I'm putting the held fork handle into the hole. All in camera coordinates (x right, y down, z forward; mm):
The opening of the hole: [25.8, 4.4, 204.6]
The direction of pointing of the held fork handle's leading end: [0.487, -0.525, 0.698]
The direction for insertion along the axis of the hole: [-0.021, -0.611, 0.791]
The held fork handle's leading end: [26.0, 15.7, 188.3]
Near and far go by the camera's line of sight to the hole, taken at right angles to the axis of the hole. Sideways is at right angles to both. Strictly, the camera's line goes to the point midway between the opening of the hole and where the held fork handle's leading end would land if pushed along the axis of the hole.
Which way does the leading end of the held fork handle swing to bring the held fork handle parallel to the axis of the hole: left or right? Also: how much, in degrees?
29.3° left

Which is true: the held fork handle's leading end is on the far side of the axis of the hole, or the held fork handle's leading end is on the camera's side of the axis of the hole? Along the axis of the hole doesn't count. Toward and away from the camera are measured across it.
camera's side

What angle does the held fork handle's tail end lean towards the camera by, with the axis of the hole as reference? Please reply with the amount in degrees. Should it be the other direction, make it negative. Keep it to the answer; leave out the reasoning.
8.1
